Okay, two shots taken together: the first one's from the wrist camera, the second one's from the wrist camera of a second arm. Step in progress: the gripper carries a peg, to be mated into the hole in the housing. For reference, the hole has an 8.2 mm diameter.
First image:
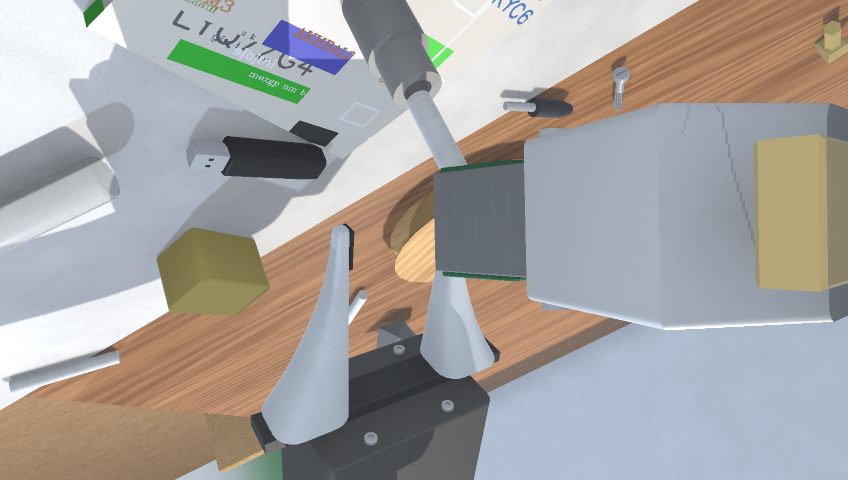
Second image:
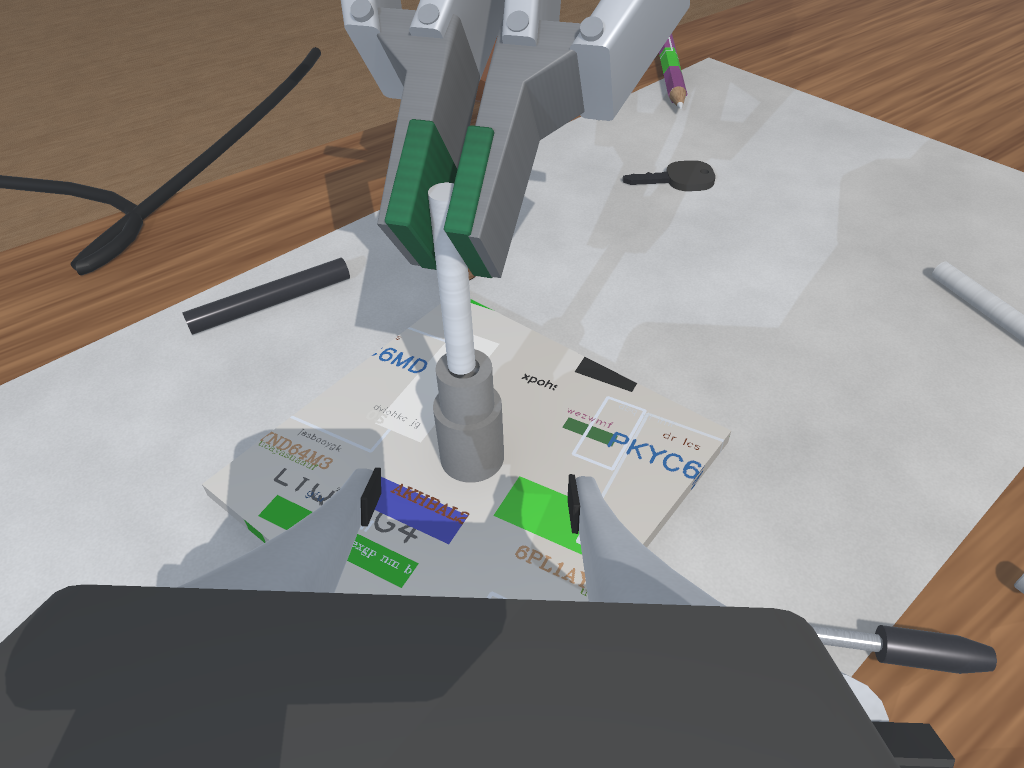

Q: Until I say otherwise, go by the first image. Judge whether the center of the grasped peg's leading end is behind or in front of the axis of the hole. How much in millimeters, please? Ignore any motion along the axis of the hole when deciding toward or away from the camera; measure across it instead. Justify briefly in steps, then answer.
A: The first image: leading end at (418, 99), hole at (417, 90)
The second image: leading end at (461, 364), hole at (463, 367)
Let g be the gap along the axis, d the offset away from the first image's camera, and s the offset to the right in the first image
s ≈ -1.0 mm
In the first image it looks 2.1 mm out along the axis: 0.81 g + 0.59 d = 2.1
In the second image it looks 0.7 mm out along the axis: 0.72 g - 0.59 d + 0.36 s = 0.7
Solving: g = 2.1 mm, d = 0.7 mm
=> 0.7 mm behind

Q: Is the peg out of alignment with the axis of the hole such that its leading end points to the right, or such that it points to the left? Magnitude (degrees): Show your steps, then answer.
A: Leading end at (418, 99)
20 mm back along its center line: (447, 155)
If it were straight, that would be at (447, 155)
The difference has a component of 0.0 px to the right
At about 3.83 px/mm, that's 0.0 / 3.83 = 0.0 mm
Its rear end leans asin(0.0 / 20) = 0° that way
=> 0°
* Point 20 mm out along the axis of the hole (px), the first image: (447, 146)
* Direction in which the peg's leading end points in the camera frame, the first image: [-0.39, -0.83, 0.40]
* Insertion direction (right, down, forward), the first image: [-0.39, -0.83, 0.40]
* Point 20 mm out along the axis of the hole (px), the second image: (458, 306)
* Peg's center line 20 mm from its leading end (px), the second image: (455, 303)
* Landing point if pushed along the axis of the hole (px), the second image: (462, 370)
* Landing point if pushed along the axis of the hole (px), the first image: (415, 94)
